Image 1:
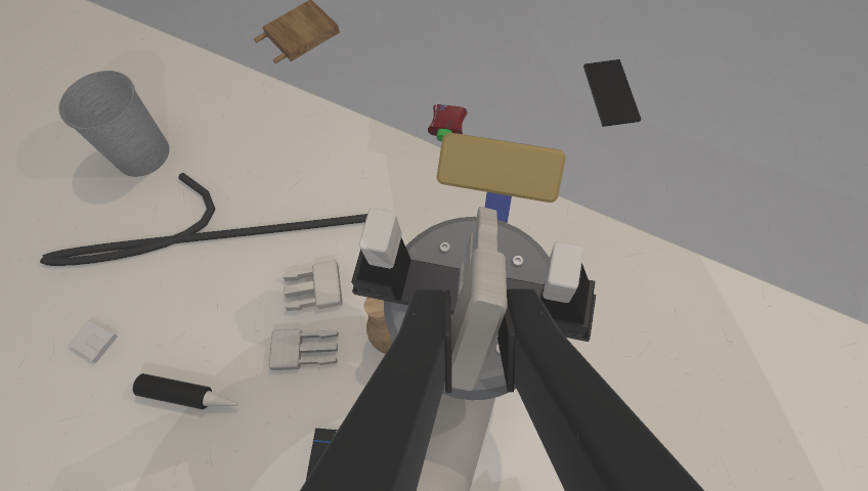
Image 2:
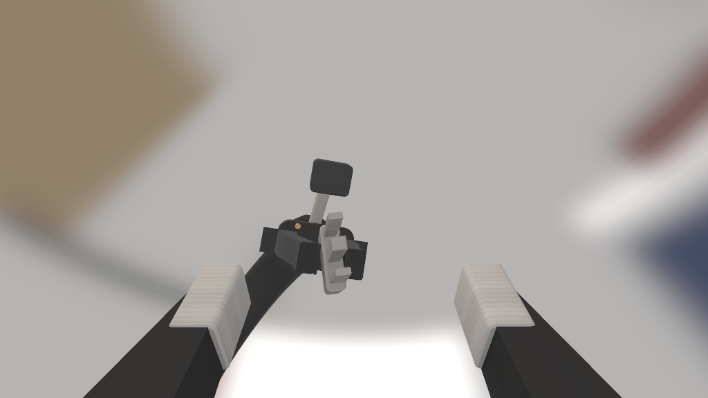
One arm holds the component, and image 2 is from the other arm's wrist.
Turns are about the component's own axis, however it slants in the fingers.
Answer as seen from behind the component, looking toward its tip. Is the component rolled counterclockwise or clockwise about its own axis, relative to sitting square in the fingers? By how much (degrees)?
clockwise, 14°
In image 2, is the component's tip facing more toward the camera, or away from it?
toward
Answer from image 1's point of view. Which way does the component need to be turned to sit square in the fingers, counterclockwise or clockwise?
counterclockwise
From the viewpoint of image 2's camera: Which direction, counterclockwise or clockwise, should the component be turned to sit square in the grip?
clockwise
